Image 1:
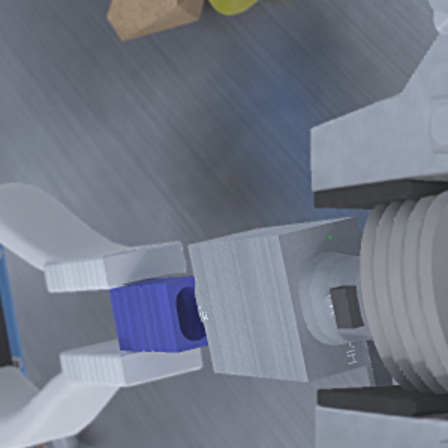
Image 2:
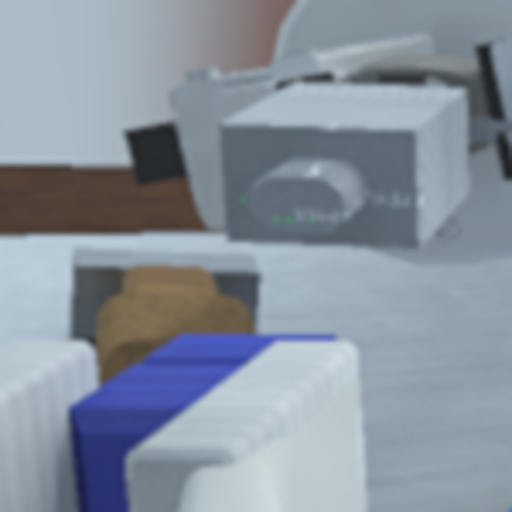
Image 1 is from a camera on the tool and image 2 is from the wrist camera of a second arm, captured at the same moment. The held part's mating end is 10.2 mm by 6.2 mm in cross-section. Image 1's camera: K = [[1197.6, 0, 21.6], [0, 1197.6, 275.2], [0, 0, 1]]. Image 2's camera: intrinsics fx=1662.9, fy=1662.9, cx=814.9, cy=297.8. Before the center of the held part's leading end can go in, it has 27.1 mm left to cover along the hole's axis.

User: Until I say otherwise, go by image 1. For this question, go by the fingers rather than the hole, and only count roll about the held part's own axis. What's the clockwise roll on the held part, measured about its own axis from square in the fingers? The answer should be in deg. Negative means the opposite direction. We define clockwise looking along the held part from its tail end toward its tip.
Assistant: -12.3

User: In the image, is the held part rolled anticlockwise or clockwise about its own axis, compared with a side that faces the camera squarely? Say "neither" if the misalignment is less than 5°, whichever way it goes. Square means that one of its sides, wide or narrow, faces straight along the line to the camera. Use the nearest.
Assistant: Anticlockwise

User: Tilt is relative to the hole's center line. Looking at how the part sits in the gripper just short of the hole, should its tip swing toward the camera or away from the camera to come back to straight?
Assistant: Its tip should swing 4.2° toward the camera.

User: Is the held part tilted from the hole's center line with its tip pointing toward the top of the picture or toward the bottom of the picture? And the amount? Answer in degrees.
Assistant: 0.7° up

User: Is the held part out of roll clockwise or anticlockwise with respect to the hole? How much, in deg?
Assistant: 2.1° anticlockwise

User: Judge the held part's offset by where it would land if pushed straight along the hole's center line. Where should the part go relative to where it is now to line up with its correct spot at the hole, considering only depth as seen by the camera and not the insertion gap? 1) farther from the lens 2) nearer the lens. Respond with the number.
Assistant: 1

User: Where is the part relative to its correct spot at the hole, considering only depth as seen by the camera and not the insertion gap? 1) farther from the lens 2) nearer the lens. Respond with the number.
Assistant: 2
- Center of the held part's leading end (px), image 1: (212, 300)
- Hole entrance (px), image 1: (192, 313)
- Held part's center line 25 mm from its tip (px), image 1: (291, 299)
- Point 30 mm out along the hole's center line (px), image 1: (284, 311)
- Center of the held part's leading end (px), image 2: (297, 204)
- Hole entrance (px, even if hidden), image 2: (263, 385)
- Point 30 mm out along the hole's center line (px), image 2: (353, 311)
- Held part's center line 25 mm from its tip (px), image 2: (360, 155)
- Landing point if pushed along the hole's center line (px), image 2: (205, 253)
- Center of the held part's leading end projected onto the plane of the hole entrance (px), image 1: (135, 303)

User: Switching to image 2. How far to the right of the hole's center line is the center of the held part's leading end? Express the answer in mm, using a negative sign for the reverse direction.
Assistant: -4.4

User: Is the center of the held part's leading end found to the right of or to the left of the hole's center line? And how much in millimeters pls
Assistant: 4.4 mm left

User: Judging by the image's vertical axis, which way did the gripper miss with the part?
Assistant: Up

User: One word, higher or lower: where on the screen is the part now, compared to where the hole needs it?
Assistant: higher
